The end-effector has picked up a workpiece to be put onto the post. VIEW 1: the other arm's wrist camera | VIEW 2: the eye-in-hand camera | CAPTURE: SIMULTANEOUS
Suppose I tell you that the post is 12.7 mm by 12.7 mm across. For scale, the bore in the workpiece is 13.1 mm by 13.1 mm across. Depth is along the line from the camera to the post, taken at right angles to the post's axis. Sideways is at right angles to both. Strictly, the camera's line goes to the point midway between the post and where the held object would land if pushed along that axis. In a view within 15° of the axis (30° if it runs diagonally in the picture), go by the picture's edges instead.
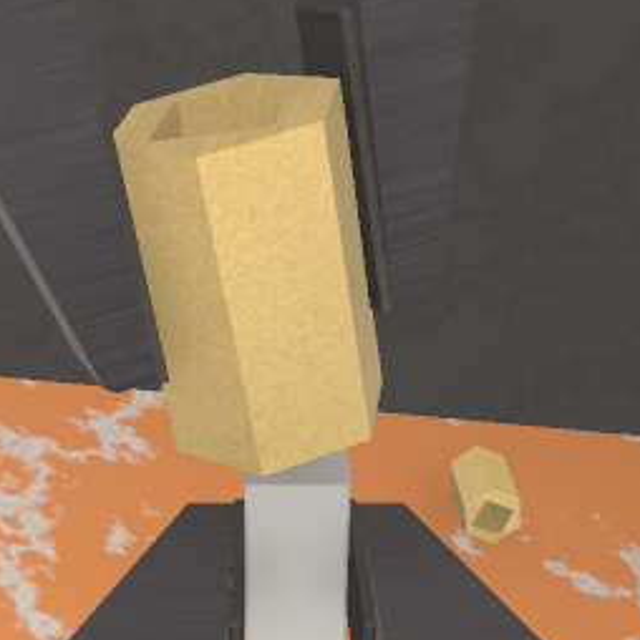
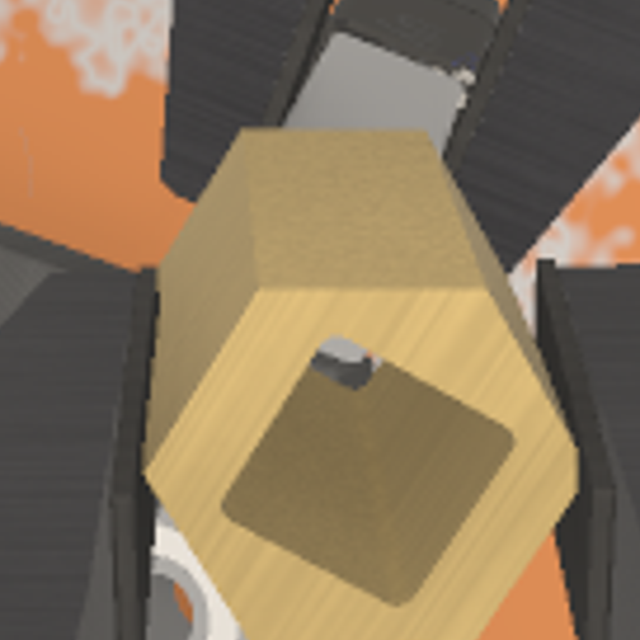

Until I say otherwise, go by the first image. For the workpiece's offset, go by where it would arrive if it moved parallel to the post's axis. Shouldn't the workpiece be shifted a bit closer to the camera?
No
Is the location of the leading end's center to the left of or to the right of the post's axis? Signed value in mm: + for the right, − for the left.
-1.7
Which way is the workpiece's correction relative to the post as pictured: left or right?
Right
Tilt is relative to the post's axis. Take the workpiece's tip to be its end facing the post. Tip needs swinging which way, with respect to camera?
Toward the camera.
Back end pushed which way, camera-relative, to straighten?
Away from the camera.
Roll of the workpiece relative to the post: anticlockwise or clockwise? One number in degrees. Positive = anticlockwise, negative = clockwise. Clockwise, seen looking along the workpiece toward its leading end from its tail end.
-10
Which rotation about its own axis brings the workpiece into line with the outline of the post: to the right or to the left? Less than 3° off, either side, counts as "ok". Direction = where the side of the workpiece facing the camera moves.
right
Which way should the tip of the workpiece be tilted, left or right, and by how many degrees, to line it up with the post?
Left, 10 degrees
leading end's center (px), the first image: (282, 418)
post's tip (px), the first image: (296, 461)
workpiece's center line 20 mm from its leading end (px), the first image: (251, 260)
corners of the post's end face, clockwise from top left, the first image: (245, 439), (345, 439), (351, 485), (243, 485)
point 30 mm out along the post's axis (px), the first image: (299, 216)
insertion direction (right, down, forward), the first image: [0.00, 0.87, 0.49]
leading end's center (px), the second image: (330, 279)
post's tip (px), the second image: (311, 264)
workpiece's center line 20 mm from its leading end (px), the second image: (349, 376)
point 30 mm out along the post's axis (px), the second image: (242, 420)
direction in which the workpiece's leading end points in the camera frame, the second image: [-0.05, -0.33, 0.94]
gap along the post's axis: 6.7 mm
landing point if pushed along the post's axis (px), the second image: (342, 249)
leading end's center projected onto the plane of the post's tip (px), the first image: (282, 469)
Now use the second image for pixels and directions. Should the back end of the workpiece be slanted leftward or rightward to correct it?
It should be slanted leftward.
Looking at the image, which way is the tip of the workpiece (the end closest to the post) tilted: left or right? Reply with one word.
left
